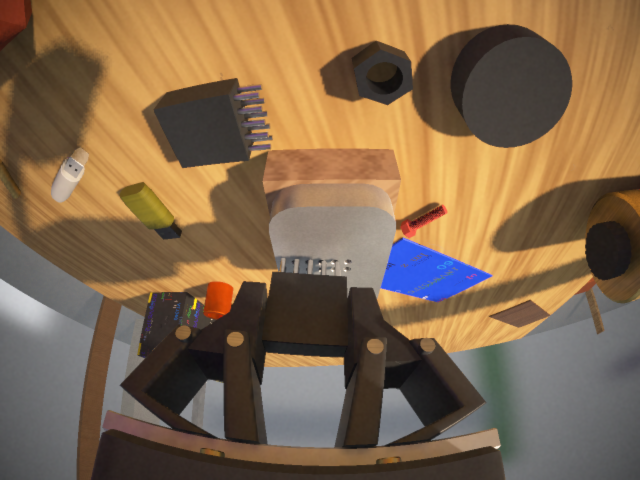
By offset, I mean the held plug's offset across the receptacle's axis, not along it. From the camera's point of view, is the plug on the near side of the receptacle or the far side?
The near side.
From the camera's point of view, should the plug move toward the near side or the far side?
Toward the far side.
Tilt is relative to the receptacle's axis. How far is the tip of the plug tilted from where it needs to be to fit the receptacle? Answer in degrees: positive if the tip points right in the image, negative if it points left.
+2°
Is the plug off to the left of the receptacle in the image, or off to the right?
It's off to the left.
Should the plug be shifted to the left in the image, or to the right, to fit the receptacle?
It should be shifted to the right.
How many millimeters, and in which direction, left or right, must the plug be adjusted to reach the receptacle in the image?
4.4 mm, right
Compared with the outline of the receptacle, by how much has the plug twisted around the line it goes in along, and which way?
Clockwise, 5°.
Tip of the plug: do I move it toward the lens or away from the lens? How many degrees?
Toward the lens, 2°
